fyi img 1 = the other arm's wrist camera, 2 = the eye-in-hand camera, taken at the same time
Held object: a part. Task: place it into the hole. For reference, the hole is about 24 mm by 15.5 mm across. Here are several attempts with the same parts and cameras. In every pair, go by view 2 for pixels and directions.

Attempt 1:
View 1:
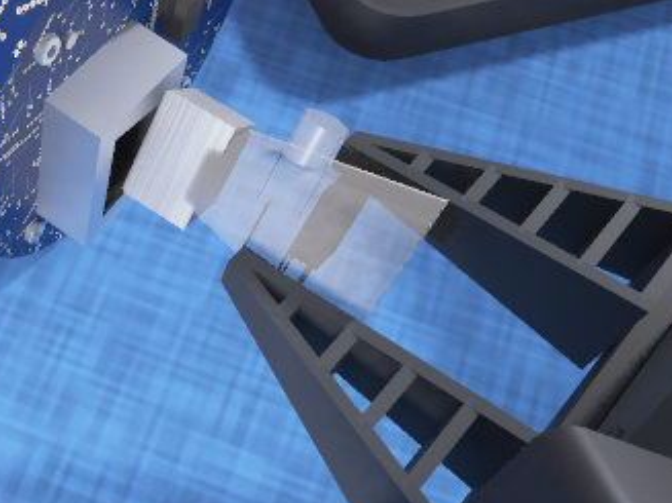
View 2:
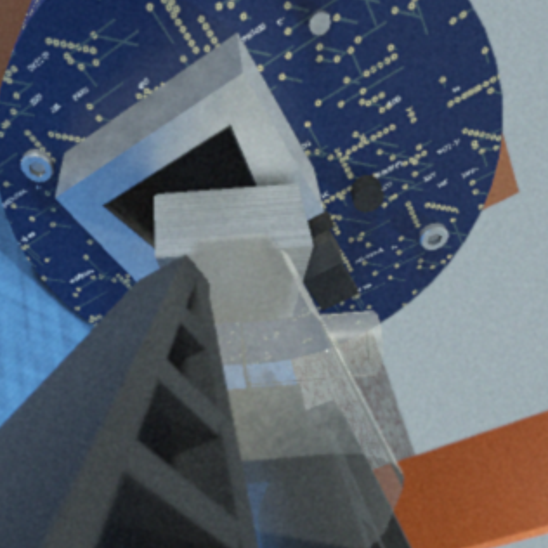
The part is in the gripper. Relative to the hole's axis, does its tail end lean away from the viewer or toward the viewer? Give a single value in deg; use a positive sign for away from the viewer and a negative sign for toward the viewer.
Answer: 2
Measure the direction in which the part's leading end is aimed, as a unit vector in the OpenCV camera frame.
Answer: [-0.08, -0.81, 0.58]

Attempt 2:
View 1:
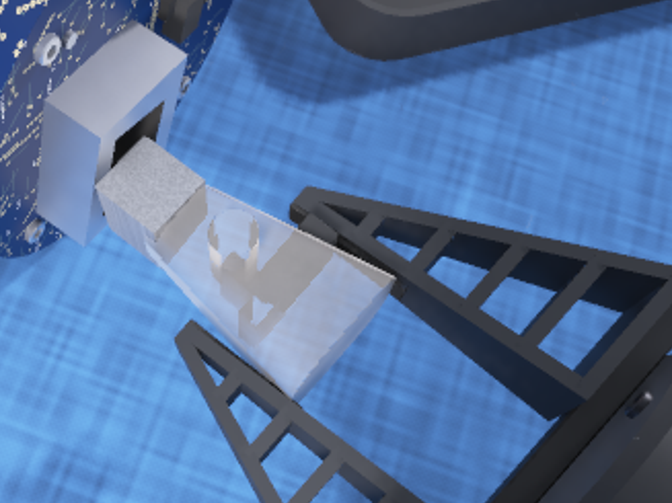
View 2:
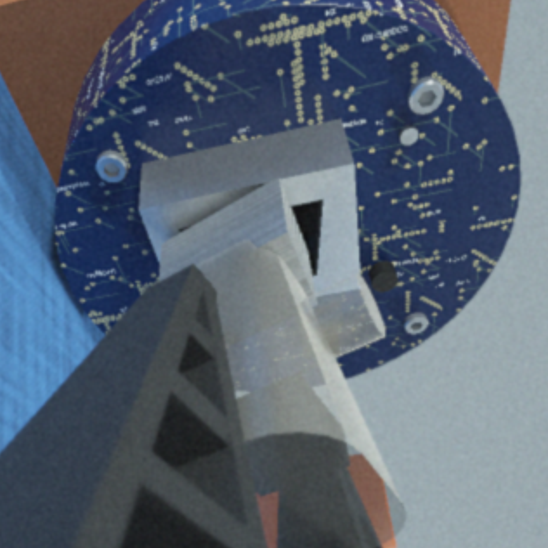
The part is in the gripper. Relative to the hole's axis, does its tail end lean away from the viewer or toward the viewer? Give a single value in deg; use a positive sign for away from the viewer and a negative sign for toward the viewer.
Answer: -3
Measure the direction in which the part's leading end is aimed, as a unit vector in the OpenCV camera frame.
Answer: [-0.03, -0.77, 0.64]
